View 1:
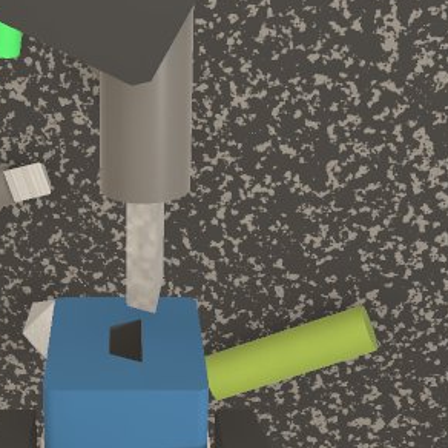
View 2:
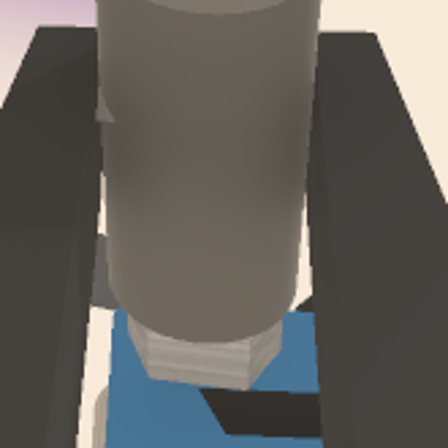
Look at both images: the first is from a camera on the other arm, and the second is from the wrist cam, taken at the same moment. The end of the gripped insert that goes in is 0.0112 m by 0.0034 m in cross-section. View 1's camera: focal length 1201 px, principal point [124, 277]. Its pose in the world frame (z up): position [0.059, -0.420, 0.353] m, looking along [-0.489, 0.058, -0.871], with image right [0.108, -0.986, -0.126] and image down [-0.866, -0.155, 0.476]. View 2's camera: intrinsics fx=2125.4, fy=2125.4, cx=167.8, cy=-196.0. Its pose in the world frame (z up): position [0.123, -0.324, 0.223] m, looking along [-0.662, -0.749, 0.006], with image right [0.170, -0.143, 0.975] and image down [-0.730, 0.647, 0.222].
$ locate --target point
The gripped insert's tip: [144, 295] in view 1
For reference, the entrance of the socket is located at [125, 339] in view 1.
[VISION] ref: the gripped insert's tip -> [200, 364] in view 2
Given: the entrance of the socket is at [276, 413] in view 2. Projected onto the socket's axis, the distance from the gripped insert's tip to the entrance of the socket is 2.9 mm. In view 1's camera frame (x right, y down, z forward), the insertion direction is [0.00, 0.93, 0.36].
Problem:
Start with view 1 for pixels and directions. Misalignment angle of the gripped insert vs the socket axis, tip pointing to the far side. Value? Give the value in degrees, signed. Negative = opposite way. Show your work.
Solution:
Tip at [144, 295]
20 mm back along its center line: [145, 120]
If it were straight, that would be at [145, 121]
The difference has a component of 1.0 px to the far side
At about 2.21 px/mm, that's 1.0 / 2.21 = 0.5 mm
Its rear end leans asin(0.5 / 20) = 1° that way, so its tip points to the near side
Answer: -1
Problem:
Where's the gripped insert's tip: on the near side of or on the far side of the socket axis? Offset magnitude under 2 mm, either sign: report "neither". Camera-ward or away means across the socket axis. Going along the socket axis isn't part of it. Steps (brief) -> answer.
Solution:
View 1: tip at [144, 295], socket at [125, 339]
View 2: tip at [200, 364], socket at [276, 413]
Let g be the gap along the axis, d the offset away from view 1's camera, and s the offset to the right in view 1
s ≈ 2.1 mm
In view 1 it looks 5.0 mm out along the axis: 0.91 g + 0.4 d = 5.0
In view 2 it looks -5.9 mm across the axis (right is positive): -0.99 d - 0.1 s = -5.9
Solving: g = 3.0 mm, d = 5.7 mm
Answer: Far side
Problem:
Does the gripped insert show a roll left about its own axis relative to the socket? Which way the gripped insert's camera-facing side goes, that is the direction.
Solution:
Yes
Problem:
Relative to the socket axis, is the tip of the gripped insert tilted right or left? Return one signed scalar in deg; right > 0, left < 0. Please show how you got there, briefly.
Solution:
Tip at [144, 295]
20 mm back along its center line: [145, 120]
If it were straight, that would be at [145, 121]
The difference has a component of 0.1 px left
At about 9.34 px/mm, that's 0.1 / 9.34 = 0.0 mm
Its rear end leans asin(0.0 / 20) = 0° that way
Answer: 0
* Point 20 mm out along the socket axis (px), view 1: [125, 161]
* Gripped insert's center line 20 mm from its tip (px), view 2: [203, 221]
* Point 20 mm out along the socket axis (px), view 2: [294, 276]
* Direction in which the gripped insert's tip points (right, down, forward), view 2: [0.00, 0.67, 0.74]
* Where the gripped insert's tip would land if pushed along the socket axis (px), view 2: [199, 383]
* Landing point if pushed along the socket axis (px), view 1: [144, 319]
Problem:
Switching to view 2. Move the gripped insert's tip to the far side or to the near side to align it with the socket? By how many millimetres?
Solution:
Near side, 1.7 mm
